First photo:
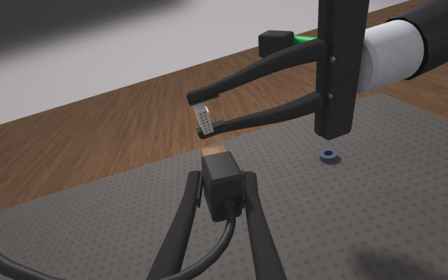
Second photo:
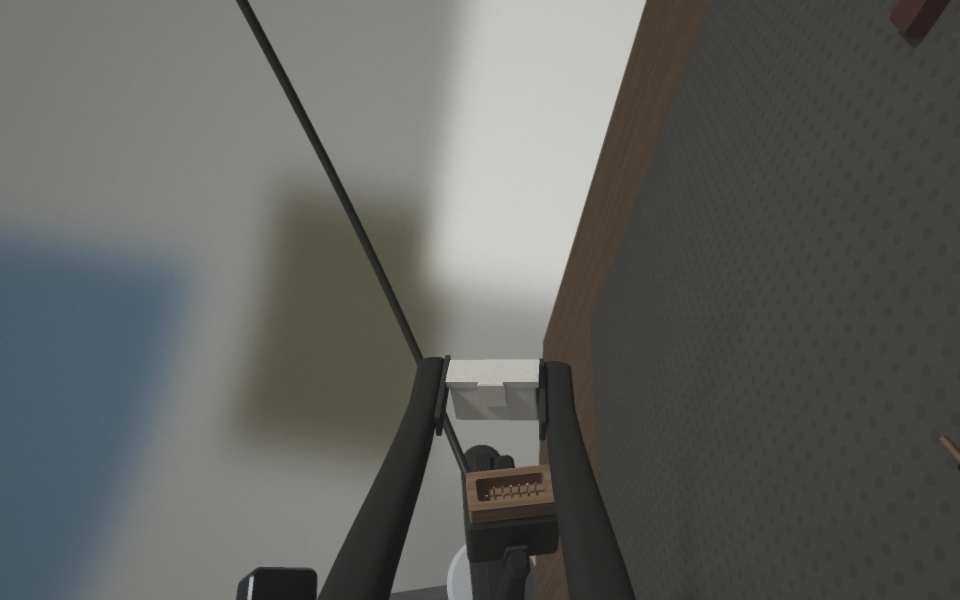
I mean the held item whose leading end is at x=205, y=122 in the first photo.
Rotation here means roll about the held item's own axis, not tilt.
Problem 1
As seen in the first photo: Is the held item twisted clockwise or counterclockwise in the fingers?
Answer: Counterclockwise
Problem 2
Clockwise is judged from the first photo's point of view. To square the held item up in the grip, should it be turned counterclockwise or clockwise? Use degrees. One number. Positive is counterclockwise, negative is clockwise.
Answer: -3
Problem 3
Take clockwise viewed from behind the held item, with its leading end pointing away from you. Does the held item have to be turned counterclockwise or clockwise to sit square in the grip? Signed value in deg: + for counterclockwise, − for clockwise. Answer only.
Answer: +3
